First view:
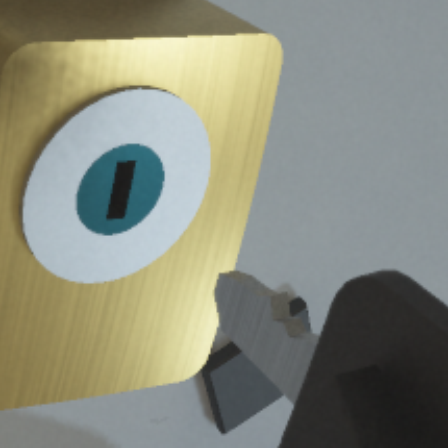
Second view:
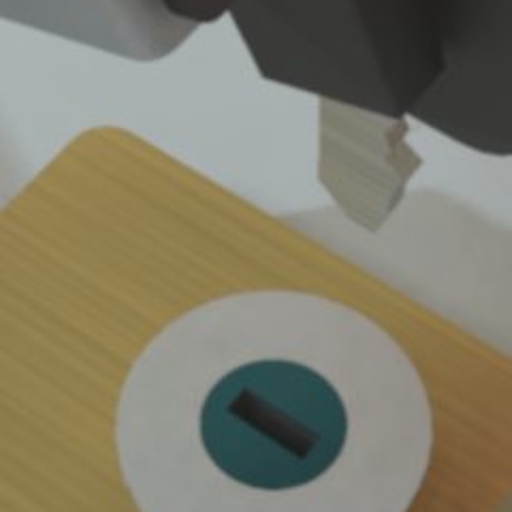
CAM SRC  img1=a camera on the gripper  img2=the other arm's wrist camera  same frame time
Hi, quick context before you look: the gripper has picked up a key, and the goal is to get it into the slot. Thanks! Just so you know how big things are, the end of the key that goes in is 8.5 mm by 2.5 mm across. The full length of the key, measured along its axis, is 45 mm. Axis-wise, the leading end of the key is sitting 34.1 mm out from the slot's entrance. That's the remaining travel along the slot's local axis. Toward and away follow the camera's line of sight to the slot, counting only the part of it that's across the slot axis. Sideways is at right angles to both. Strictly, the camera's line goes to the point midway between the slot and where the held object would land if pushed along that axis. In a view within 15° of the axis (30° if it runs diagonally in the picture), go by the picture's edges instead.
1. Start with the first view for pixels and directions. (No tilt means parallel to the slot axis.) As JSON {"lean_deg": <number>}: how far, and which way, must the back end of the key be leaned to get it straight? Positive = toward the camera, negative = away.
{"lean_deg": 2}
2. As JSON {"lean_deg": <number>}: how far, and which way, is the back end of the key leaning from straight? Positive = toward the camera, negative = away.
{"lean_deg": -2}
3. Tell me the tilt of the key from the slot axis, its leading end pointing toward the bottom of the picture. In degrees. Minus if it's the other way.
2
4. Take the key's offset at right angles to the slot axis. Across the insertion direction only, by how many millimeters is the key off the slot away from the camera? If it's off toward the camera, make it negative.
-7 mm
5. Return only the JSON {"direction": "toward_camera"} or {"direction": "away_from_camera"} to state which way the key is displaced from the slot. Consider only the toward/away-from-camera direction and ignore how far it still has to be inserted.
{"direction": "toward_camera"}
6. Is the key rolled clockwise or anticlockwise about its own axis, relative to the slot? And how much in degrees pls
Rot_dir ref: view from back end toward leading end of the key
0°
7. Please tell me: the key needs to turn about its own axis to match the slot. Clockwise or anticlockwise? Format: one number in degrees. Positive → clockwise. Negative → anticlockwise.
0
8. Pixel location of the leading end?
(224, 281)
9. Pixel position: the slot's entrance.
(120, 190)
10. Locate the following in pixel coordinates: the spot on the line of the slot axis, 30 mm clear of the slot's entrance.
(228, 299)
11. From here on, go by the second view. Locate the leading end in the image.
(370, 215)
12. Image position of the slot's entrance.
(273, 423)
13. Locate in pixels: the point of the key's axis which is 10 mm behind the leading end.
(374, 142)
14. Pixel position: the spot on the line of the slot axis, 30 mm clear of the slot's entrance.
(276, 249)
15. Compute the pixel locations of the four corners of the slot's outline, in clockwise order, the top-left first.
(245, 387), (321, 436), (302, 460), (225, 410)
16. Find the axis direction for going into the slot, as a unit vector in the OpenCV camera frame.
[0.01, 0.55, 0.84]
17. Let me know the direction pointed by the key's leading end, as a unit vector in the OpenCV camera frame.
[0.03, 0.52, 0.85]
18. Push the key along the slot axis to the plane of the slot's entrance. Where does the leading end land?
(349, 417)
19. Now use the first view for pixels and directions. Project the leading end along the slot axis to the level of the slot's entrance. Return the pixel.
(97, 156)
